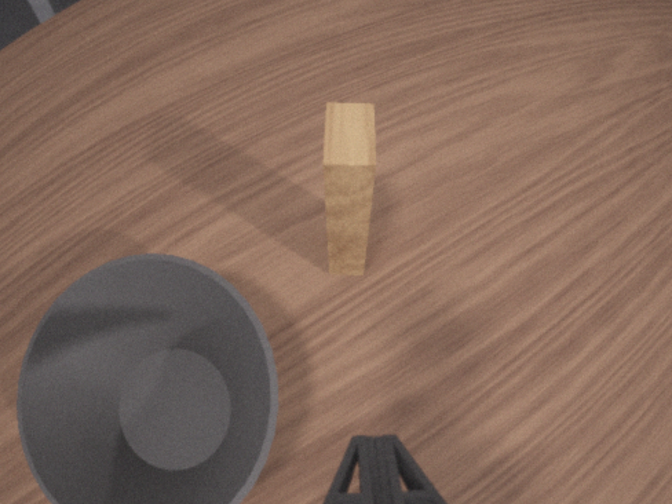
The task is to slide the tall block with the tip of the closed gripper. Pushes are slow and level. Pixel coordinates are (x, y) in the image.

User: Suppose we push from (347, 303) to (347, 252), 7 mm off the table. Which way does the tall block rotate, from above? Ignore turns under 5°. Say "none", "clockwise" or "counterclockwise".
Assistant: none
